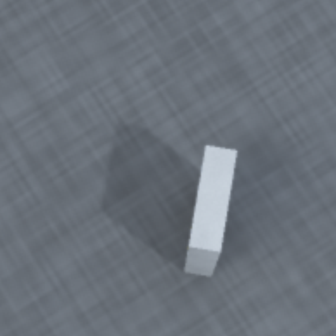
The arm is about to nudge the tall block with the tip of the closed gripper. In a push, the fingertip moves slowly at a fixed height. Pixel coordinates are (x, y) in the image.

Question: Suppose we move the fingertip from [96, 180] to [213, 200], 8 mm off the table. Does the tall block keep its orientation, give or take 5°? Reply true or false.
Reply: false
